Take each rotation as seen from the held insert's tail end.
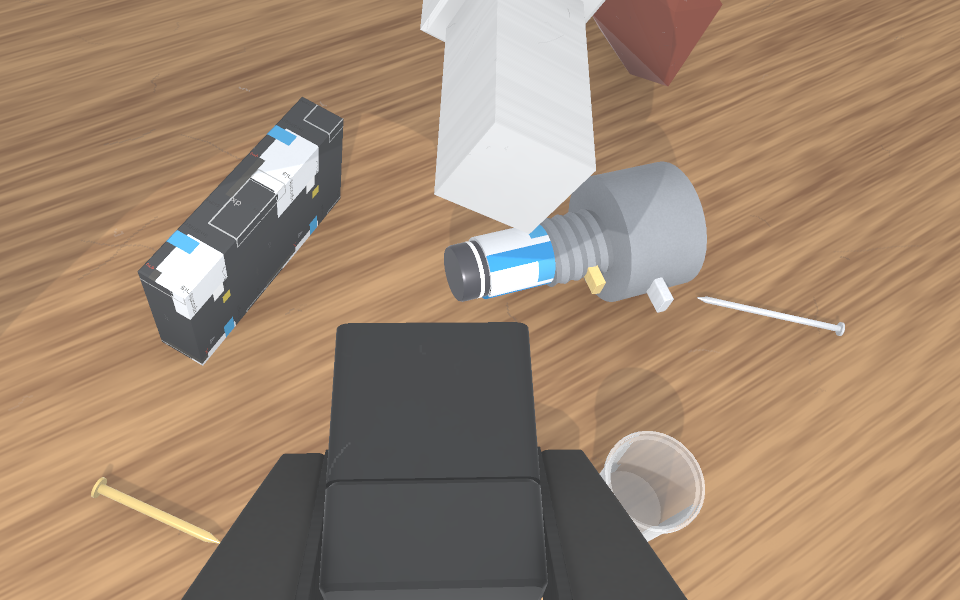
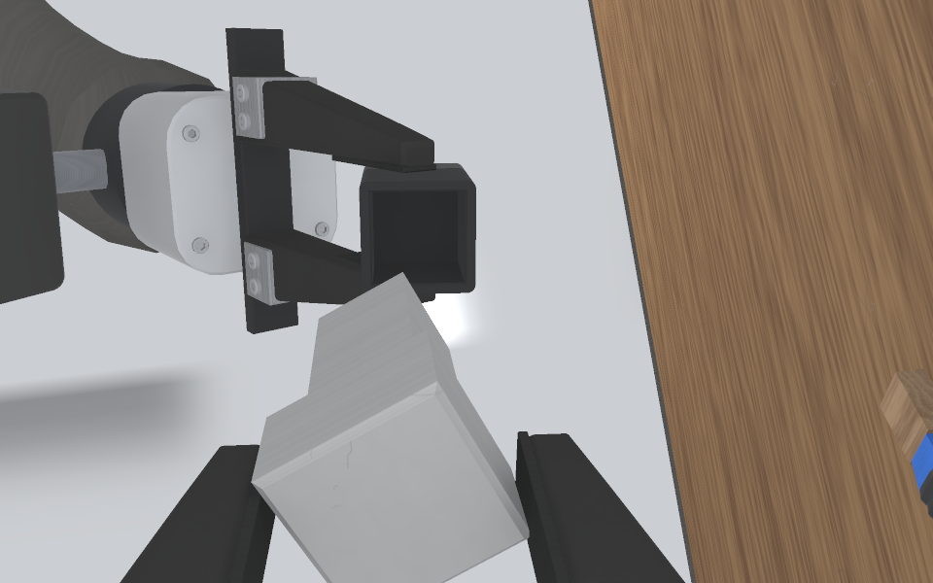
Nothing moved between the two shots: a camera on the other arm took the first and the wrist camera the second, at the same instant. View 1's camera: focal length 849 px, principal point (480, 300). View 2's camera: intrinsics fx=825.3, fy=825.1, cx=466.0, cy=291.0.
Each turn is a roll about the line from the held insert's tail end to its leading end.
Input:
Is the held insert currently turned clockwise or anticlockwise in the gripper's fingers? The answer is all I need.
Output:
anticlockwise
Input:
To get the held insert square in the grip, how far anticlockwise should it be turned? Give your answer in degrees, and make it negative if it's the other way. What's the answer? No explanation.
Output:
-29
